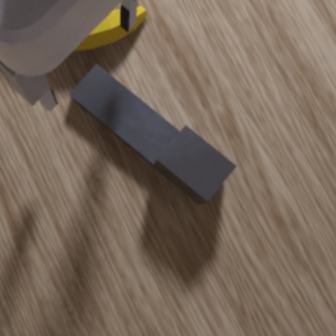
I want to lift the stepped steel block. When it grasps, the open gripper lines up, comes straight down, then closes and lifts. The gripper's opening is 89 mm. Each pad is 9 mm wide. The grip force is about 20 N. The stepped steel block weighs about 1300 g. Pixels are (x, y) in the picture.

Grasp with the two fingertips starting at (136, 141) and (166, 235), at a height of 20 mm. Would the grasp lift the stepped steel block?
No.
